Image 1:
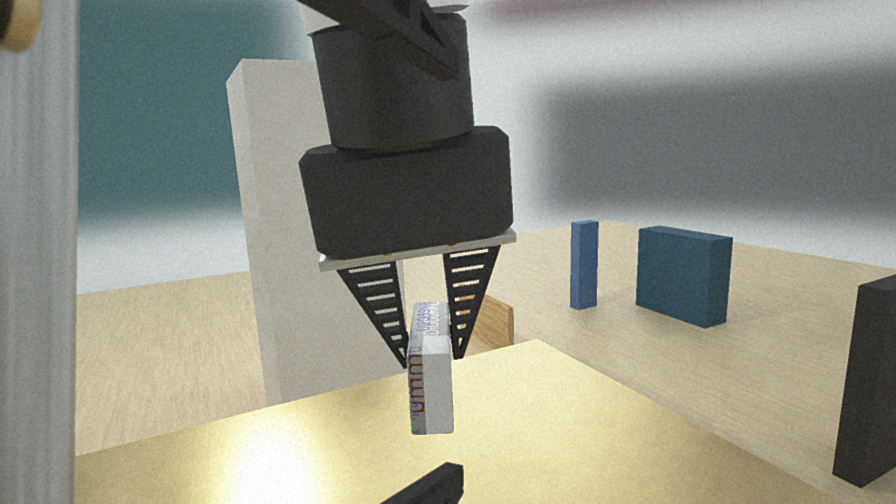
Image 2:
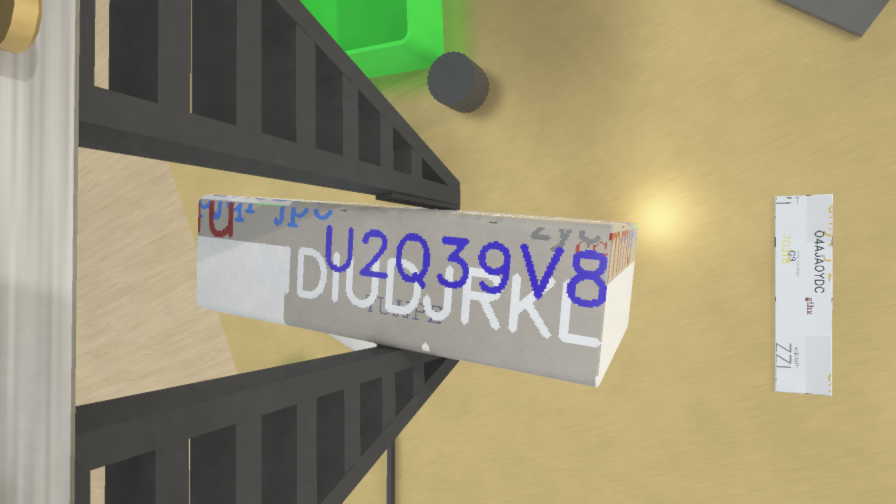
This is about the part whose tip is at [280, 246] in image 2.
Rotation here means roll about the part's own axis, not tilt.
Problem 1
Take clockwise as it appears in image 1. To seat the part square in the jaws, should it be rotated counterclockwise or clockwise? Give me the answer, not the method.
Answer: Counterclockwise

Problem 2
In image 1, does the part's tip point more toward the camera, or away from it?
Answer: Toward

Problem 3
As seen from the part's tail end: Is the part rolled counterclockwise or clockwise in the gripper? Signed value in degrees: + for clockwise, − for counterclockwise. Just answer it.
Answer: -5
